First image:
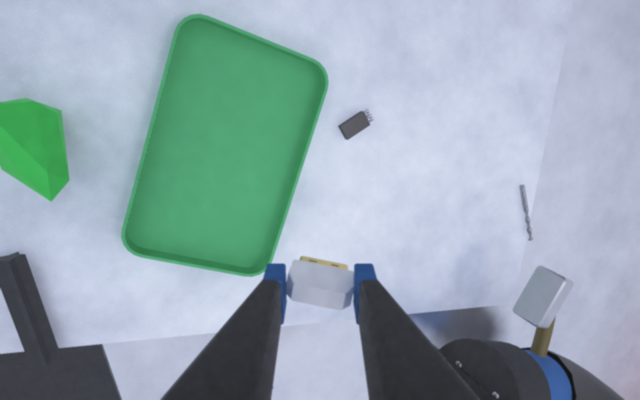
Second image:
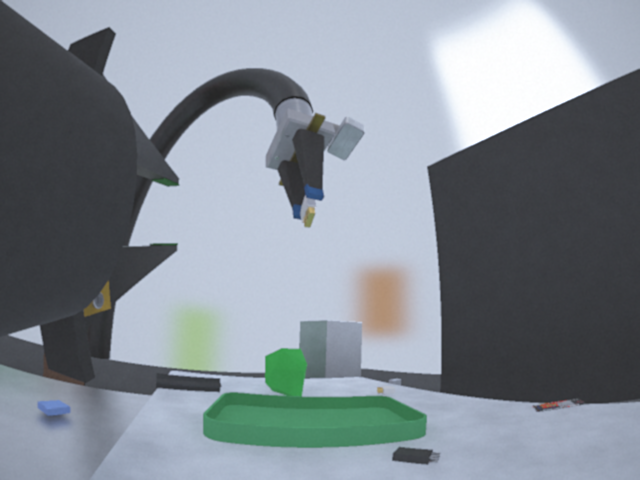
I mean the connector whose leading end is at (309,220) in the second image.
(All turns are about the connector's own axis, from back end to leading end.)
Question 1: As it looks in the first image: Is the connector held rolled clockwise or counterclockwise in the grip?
clockwise
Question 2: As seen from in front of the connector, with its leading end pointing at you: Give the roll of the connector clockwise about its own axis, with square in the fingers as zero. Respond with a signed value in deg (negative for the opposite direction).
-10
